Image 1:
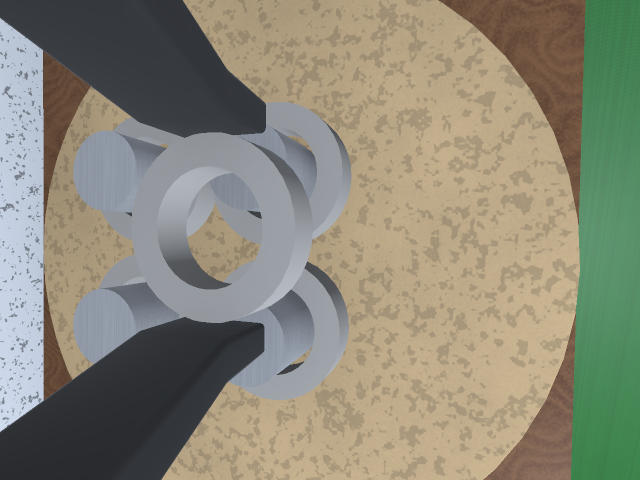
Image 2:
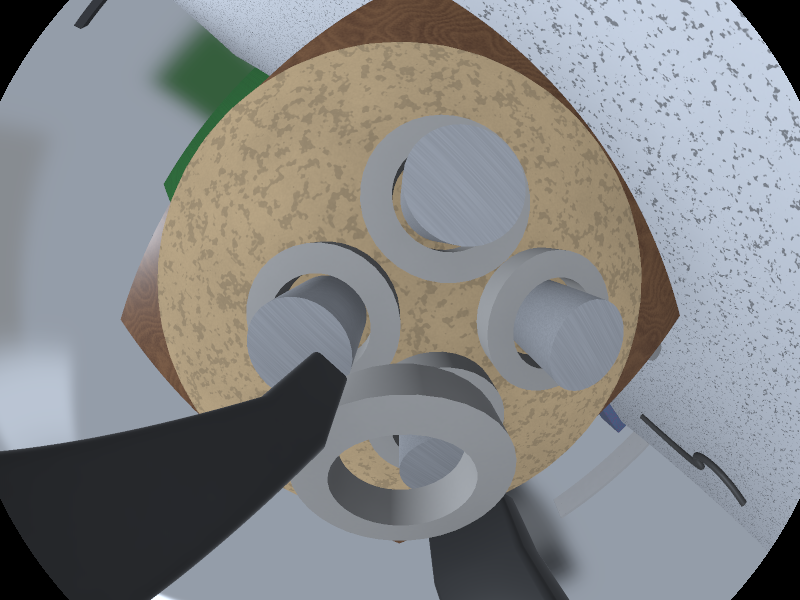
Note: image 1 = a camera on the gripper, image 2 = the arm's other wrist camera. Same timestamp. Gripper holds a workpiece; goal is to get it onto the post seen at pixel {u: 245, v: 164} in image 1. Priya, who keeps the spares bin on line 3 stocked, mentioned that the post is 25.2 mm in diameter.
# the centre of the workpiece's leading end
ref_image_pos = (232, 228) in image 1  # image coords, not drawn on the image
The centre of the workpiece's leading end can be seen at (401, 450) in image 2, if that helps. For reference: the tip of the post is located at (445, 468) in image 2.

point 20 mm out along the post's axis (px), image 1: (204, 150)
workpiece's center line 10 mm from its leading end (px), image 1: (211, 228)
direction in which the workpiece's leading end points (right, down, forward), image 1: [0.32, -0.03, 0.95]
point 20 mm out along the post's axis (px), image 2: (456, 528)
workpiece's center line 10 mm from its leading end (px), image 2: (402, 482)
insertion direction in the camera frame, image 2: [-0.01, -0.23, 0.97]
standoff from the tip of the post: 5.4 mm
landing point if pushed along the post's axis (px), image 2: (401, 435)
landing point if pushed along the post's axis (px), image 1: (242, 229)
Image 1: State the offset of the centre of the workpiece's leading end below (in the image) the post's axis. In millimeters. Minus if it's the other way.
+17.8
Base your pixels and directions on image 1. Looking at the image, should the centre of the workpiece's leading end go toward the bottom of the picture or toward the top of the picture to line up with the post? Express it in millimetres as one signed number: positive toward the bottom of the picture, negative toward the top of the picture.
-17.8
